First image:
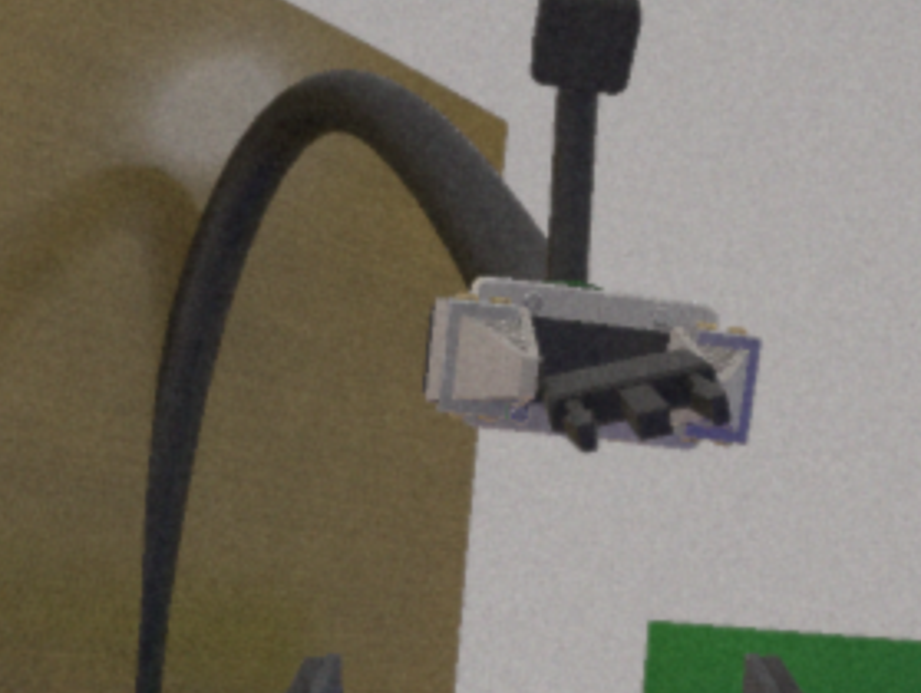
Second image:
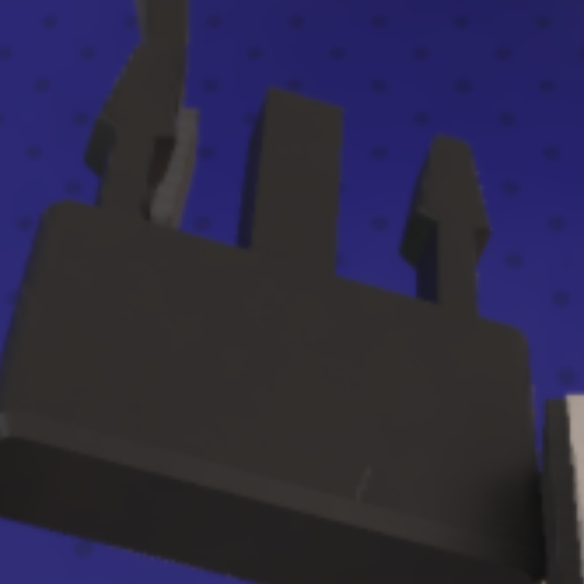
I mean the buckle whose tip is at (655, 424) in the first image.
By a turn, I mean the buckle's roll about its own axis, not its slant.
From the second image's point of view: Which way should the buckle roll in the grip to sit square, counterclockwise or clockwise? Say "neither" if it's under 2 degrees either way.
counterclockwise
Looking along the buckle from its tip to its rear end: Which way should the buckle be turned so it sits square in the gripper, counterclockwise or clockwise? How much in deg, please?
clockwise, 19 degrees
